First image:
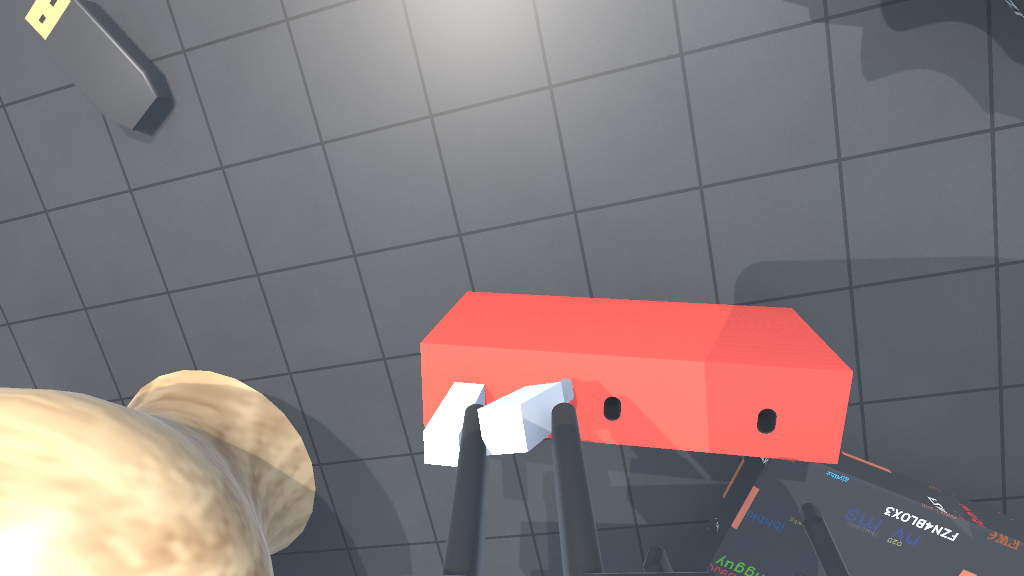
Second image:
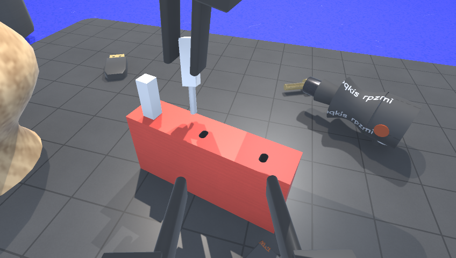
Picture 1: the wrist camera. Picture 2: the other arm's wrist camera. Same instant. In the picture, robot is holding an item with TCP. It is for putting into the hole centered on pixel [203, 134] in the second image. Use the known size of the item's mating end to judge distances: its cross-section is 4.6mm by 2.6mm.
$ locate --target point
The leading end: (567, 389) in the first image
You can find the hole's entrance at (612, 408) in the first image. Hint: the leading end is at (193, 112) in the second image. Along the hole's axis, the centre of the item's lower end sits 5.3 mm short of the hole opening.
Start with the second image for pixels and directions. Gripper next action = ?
Swing the item's rear end 18° nearer to the camera, pivoting on its leading end. Roll it 14° clockwise, as seen from its rear end. Move the item 4.3 mm to the right and 10.3 mm nearer to the camera. Then push it straight in.

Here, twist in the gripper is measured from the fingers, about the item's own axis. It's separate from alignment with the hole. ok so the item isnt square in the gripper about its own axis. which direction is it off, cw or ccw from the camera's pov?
ccw

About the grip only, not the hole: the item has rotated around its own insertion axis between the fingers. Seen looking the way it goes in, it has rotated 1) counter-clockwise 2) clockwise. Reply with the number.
1
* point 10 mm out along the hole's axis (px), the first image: (611, 432)
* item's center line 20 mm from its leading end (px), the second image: (190, 72)
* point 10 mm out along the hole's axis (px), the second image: (203, 118)
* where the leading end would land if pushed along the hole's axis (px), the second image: (194, 121)
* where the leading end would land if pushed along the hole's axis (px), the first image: (569, 378)

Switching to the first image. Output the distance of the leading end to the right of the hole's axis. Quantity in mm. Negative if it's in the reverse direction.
-9.6

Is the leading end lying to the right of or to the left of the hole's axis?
left
